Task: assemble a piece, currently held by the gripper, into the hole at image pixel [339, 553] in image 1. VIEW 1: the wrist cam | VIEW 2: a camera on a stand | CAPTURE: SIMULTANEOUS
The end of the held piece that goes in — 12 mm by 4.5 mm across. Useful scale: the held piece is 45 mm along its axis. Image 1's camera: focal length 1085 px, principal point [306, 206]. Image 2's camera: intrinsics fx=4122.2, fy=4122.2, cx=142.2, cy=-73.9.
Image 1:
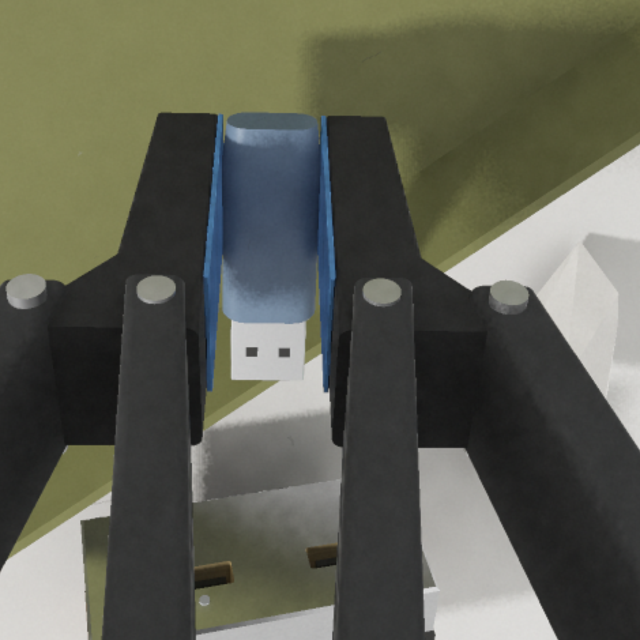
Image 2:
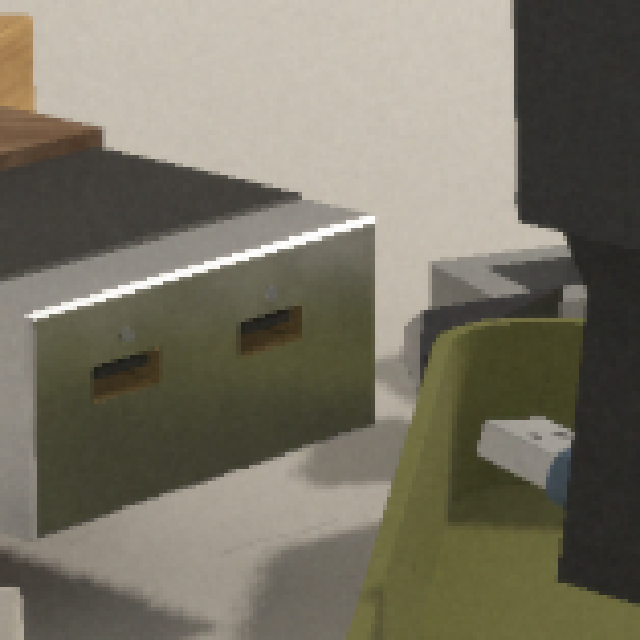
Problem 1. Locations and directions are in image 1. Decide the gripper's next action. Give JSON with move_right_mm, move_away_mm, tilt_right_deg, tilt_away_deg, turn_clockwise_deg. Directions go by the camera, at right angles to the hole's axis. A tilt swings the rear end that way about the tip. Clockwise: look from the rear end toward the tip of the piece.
{"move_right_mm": 14.4, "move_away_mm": 3.6, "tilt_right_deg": 0, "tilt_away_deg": -10, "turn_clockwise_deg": -12}
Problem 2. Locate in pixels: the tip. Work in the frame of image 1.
[267, 373]
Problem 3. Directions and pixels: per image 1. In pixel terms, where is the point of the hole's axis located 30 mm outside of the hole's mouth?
[347, 450]
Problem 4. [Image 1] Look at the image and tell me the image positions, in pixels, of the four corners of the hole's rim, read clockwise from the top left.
[305, 547], [366, 537], [373, 558], [311, 569]
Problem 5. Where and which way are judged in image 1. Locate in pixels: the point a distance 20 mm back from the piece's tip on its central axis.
[269, 268]
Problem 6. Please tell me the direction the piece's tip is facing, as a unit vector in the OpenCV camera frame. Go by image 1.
[-0.03, 0.89, 0.45]
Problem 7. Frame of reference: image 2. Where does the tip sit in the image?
[510, 435]
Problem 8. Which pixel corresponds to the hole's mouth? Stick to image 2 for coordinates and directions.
[126, 375]
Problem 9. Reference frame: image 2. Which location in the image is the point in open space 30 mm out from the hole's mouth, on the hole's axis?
[297, 423]
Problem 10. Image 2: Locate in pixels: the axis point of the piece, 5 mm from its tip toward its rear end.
[540, 450]
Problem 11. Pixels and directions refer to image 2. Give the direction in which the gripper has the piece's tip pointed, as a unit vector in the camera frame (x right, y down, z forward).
[-0.68, -0.29, 0.68]
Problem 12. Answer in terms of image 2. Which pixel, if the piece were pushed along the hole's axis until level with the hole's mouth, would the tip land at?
[206, 352]
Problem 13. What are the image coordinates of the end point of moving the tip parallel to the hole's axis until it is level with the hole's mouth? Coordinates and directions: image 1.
[264, 564]
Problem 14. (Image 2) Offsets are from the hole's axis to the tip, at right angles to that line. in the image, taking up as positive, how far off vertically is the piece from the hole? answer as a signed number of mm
+6 mm
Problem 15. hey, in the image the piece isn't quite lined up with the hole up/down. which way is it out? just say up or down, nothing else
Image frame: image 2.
up
